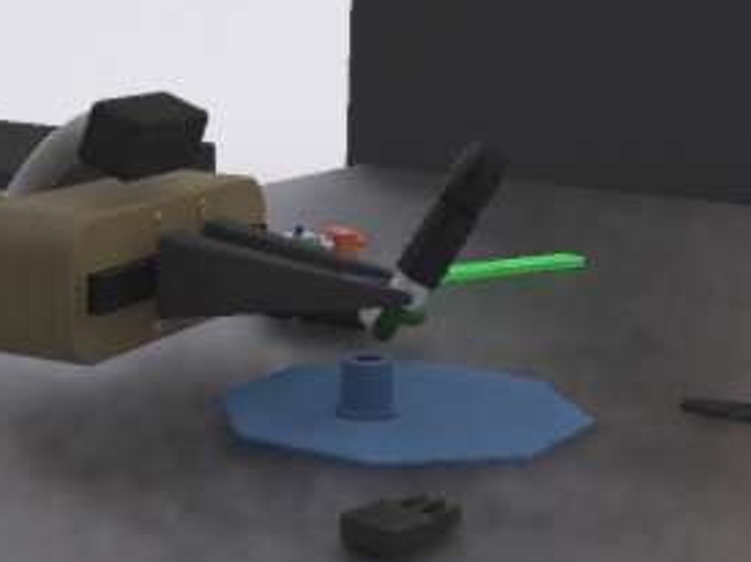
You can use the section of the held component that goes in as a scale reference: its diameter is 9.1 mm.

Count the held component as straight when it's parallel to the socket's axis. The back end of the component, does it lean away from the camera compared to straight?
No
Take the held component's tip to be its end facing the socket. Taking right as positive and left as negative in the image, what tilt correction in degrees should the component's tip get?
27°
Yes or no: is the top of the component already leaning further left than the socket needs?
no
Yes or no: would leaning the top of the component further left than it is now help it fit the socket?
yes
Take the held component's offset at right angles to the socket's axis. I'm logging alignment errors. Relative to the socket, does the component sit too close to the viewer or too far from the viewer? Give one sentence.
It sits too far from the viewer.
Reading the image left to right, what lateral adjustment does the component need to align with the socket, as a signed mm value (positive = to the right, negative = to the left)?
-3.7 mm
